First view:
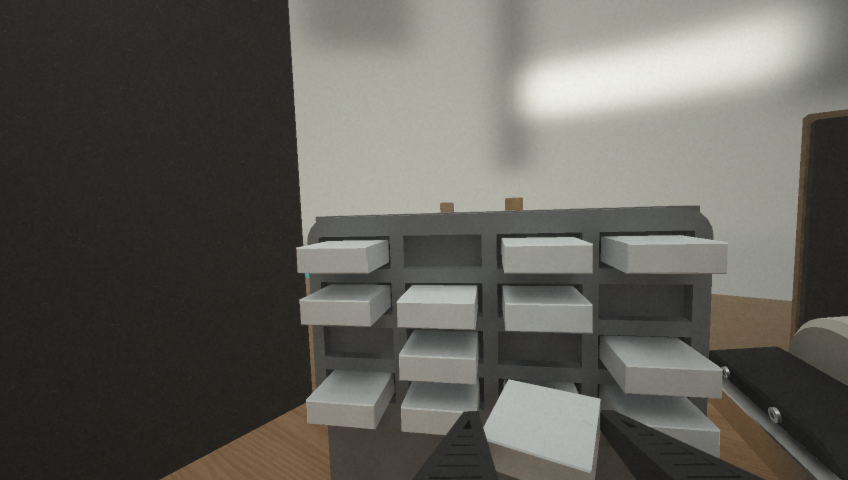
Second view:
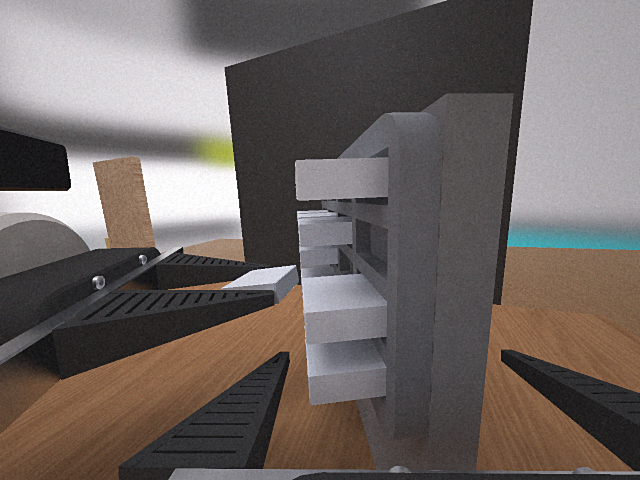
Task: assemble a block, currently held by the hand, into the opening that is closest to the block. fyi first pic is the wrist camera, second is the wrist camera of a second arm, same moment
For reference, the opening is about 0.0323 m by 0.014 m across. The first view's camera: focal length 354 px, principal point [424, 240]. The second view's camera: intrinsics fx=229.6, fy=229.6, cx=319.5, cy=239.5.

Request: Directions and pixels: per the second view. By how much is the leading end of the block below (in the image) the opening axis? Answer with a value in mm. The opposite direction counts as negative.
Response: 5.1
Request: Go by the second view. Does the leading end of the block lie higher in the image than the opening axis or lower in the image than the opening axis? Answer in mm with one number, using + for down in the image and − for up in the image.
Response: 5.1
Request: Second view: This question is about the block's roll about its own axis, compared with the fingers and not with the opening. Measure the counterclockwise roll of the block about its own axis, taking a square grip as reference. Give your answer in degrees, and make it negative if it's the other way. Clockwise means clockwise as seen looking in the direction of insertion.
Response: 5
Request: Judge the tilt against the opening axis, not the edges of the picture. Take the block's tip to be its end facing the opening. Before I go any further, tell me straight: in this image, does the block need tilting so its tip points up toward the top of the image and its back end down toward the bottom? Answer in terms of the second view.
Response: No
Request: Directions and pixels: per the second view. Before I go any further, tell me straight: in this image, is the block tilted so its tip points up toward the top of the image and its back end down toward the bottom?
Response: Yes
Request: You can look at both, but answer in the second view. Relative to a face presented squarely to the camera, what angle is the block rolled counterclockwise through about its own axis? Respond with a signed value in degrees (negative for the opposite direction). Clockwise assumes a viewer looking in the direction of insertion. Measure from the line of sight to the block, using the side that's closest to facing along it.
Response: -18
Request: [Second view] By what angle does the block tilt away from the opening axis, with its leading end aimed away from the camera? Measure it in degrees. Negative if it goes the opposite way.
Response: -21
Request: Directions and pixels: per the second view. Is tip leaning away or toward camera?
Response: toward
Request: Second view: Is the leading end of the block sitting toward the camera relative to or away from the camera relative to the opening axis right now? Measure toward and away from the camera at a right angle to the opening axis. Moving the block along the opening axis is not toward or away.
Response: Away
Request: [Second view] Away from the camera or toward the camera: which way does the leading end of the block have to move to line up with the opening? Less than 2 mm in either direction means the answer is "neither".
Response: neither
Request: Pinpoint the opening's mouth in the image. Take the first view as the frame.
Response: [539, 349]
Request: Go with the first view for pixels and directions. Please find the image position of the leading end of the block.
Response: [552, 401]
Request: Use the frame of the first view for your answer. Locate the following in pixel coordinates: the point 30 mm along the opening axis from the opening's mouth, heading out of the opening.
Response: [552, 386]
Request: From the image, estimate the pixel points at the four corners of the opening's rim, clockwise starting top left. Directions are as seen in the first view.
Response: [497, 331], [582, 334], [581, 368], [498, 364]
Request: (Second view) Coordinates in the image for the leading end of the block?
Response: [288, 282]
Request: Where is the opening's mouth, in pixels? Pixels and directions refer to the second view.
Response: [345, 267]
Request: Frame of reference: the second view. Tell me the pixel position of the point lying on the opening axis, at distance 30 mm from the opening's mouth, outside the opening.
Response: [285, 272]
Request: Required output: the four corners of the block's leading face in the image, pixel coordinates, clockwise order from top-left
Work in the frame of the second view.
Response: [275, 283], [296, 265], [299, 281], [279, 302]
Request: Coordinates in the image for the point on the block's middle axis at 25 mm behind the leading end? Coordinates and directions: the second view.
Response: [245, 286]
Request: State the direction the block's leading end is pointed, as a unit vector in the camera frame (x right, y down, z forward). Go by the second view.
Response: [0.95, -0.14, -0.27]
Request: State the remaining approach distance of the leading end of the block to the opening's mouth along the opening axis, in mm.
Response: 29.0 mm
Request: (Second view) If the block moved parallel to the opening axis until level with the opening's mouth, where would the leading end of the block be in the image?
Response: [345, 277]
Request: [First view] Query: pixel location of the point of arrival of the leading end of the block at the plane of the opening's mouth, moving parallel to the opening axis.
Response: [539, 362]
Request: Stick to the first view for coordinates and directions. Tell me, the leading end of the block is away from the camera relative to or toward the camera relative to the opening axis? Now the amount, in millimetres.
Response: Away, 5.1 mm
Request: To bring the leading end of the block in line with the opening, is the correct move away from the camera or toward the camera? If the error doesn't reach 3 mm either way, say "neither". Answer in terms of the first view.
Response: Toward
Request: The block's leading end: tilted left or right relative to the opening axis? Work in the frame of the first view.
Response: Right
